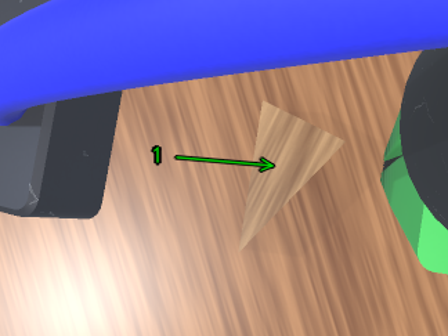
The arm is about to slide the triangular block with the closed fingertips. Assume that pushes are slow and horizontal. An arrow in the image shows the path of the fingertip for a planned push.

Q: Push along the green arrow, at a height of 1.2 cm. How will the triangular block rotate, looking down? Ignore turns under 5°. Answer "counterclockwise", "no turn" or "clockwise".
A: no turn
